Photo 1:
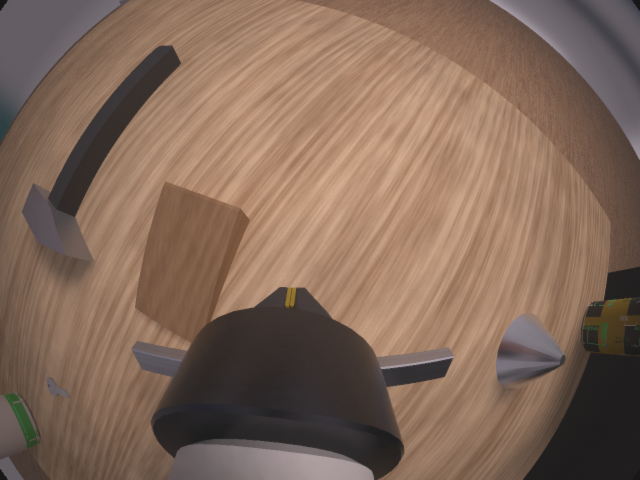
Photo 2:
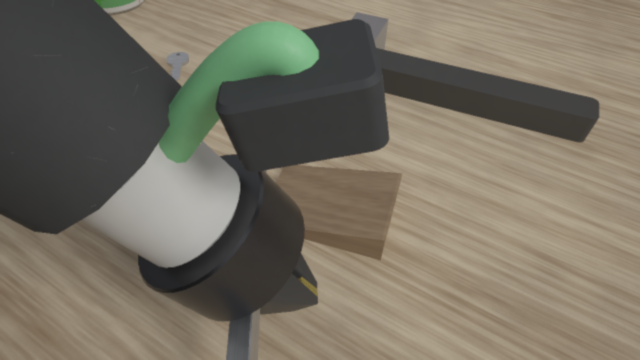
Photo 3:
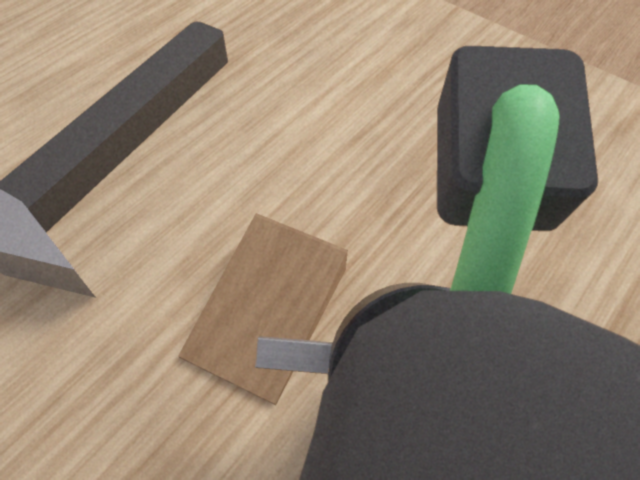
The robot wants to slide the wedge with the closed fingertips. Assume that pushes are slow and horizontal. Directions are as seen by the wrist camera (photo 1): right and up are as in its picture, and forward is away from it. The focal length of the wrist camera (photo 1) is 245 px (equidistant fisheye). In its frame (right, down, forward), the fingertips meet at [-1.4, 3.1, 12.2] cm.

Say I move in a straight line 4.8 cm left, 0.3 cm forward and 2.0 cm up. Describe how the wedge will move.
It slides along with almost no turn.

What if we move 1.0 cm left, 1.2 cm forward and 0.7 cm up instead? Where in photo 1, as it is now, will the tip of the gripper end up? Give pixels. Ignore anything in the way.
[277, 282]

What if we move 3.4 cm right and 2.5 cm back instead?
[367, 314]
